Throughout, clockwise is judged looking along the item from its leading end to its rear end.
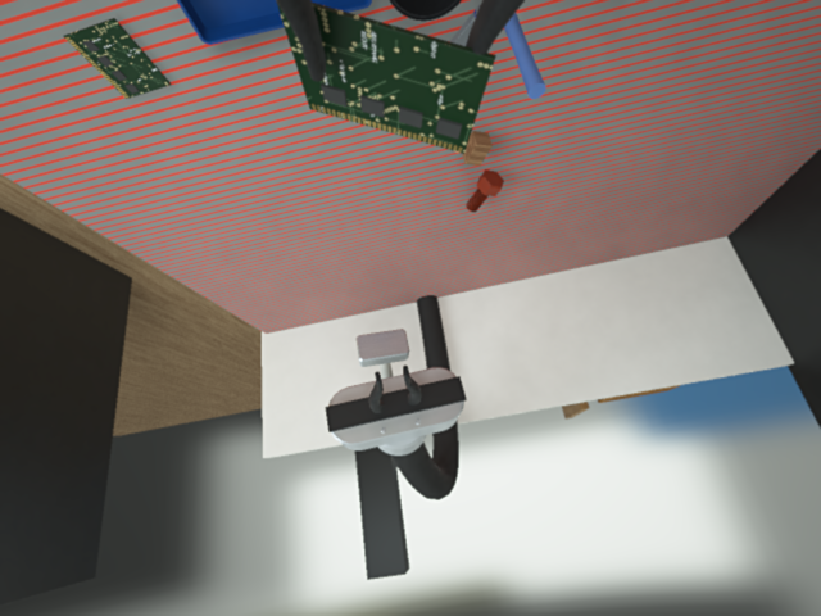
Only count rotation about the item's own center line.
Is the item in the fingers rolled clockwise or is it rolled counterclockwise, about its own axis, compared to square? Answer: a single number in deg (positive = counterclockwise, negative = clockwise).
15
